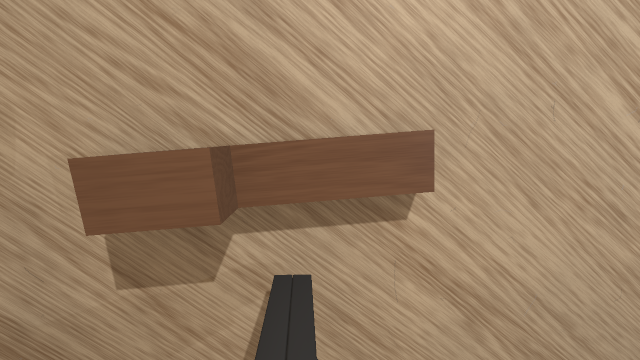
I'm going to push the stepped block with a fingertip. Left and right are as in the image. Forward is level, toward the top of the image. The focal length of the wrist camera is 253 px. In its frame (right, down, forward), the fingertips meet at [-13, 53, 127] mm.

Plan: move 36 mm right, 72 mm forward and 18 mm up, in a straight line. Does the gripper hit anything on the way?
No

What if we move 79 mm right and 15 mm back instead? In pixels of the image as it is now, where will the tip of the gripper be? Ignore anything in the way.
[445, 310]

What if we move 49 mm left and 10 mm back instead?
[195, 306]

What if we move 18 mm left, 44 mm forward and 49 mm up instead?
[212, 242]
